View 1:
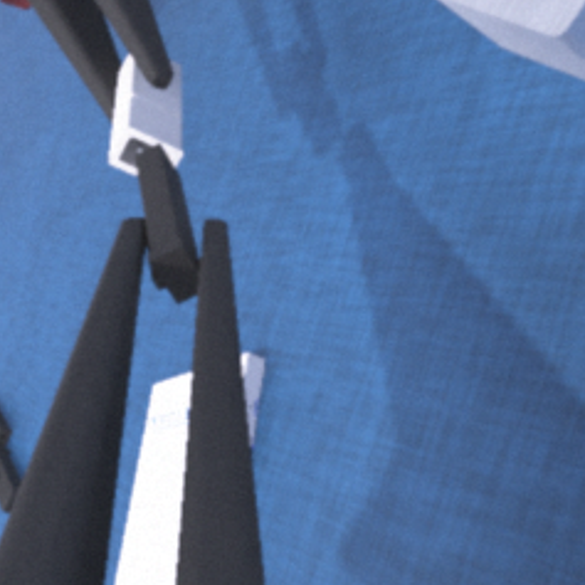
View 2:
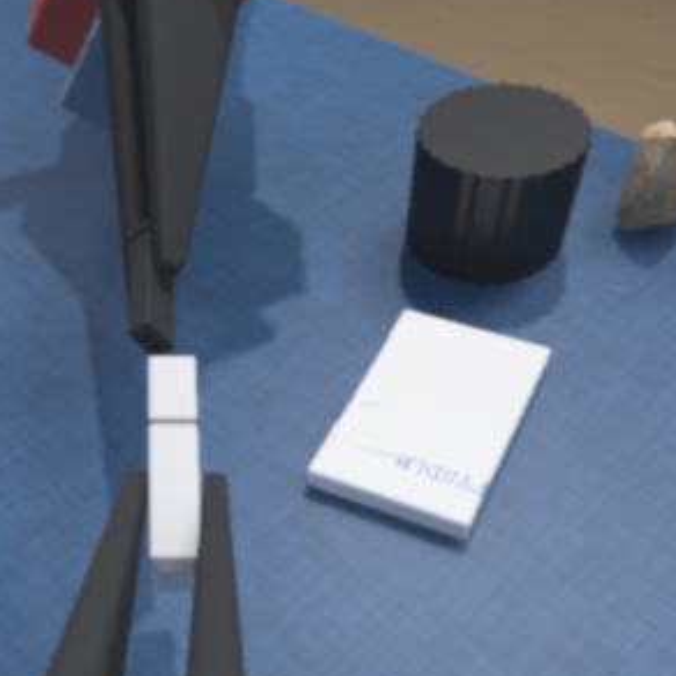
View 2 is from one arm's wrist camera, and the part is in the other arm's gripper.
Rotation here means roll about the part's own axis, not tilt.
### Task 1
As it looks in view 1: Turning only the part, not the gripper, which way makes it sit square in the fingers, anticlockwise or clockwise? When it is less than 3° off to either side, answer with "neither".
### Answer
clockwise
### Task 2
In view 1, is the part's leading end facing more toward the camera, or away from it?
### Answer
away
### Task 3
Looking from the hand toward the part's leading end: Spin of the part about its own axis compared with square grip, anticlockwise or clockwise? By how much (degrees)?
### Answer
anticlockwise, 25°
